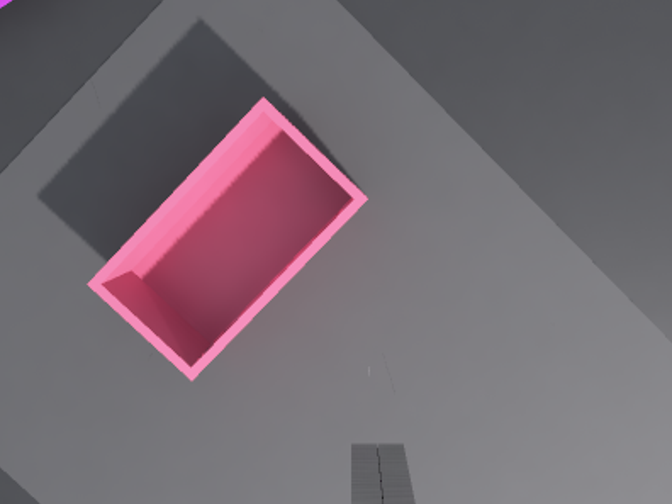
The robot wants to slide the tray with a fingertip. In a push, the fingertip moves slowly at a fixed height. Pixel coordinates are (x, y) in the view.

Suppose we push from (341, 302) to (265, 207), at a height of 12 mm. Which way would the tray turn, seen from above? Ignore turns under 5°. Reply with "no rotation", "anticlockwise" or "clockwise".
anticlockwise
